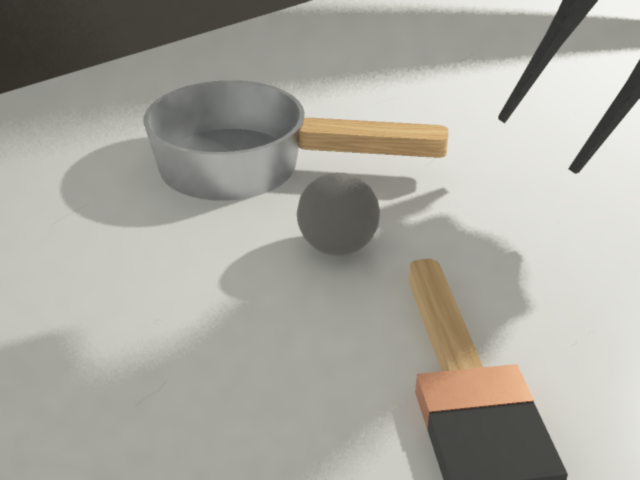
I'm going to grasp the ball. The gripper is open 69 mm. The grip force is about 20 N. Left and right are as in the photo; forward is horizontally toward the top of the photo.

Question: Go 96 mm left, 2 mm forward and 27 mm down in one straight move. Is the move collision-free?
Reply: No.
